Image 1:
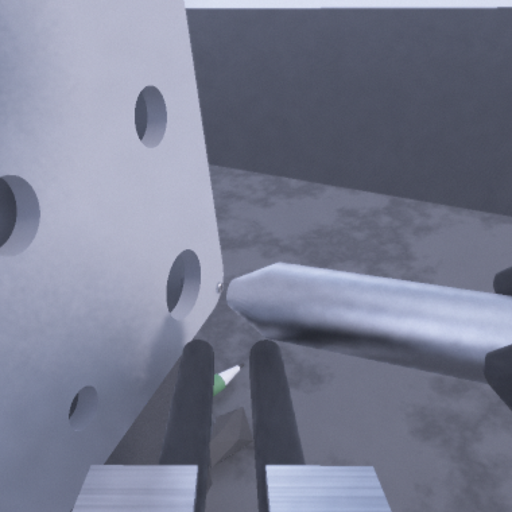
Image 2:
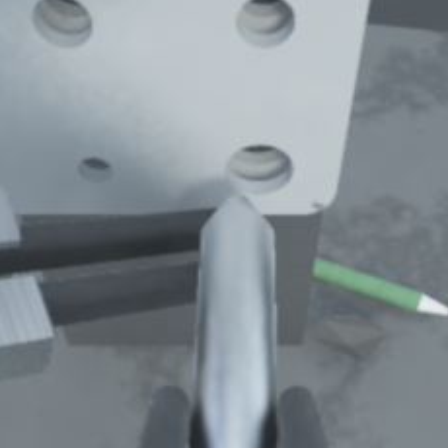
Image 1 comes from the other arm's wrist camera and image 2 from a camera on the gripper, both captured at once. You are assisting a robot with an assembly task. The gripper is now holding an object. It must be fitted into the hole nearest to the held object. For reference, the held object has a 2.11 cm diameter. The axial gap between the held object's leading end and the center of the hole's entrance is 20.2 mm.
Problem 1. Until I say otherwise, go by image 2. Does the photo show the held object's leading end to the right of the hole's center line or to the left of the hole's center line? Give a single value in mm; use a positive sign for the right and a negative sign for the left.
-6.8
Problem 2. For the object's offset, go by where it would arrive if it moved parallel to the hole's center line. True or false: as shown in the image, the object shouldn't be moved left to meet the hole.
True
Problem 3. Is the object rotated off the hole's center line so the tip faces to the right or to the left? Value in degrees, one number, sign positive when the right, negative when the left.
+1
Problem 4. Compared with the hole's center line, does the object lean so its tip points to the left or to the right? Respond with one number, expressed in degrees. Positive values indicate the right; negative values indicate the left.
+1
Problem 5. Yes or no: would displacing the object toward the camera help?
No
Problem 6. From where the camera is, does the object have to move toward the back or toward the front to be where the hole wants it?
back
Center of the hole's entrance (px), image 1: (184, 284)
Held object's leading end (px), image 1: (232, 293)
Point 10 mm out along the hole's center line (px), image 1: (213, 289)
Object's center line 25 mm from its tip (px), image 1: (318, 308)
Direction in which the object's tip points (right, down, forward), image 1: [-0.90, -0.15, 0.41]
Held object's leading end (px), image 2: (238, 204)
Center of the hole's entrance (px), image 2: (259, 170)
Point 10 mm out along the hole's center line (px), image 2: (259, 193)
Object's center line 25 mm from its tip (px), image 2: (236, 270)
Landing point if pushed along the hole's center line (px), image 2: (238, 157)
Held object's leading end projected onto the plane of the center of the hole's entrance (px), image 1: (170, 282)
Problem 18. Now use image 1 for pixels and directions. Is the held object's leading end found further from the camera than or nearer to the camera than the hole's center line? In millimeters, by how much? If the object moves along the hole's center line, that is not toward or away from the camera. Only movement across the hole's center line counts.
9.0 mm nearer
